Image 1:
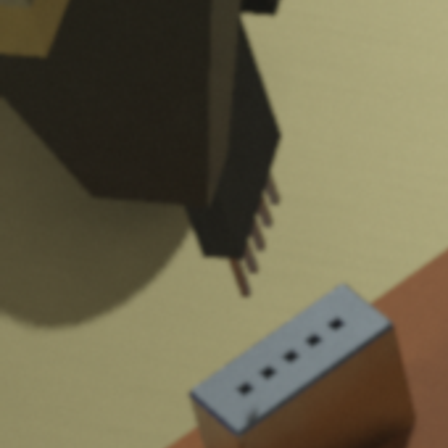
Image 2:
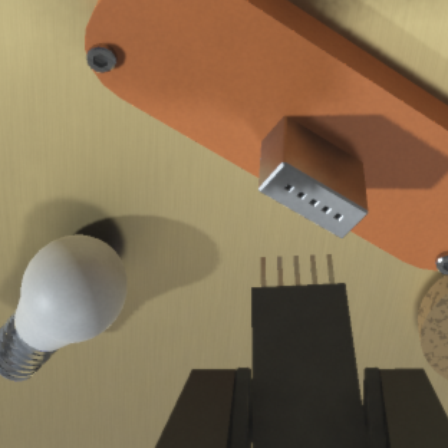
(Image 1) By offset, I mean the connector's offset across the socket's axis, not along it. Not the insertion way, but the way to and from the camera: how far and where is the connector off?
3.3 mm too far from the camera
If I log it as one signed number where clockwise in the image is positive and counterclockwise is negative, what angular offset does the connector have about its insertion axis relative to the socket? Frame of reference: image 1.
-37°
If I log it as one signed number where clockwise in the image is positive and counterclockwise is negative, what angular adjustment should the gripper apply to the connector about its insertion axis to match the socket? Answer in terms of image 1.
37°
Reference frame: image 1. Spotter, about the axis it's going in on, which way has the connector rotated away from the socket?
Counterclockwise
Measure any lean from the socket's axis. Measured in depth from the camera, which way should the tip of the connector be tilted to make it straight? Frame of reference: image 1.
Toward the camera
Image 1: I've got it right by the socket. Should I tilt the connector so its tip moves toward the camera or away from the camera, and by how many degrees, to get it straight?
Tip toward the camera, 2°
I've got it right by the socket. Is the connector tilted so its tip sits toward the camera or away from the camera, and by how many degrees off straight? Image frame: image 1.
Tip away from the camera, 2°
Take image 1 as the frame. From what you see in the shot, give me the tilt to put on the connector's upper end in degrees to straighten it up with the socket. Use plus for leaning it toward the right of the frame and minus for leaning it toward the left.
3°
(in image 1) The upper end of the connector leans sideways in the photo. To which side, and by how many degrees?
Left, 3°
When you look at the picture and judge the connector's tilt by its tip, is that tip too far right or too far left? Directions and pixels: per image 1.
The tip is too far right.
